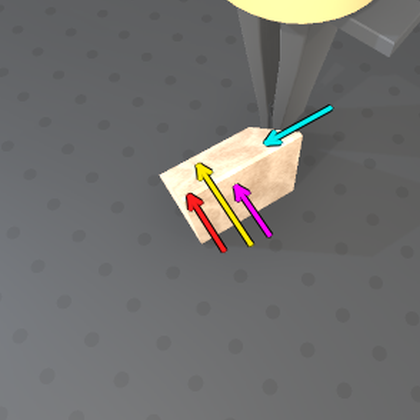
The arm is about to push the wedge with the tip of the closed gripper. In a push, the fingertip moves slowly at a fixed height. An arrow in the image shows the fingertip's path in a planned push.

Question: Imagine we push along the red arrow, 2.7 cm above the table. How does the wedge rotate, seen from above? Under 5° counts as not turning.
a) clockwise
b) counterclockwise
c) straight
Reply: a
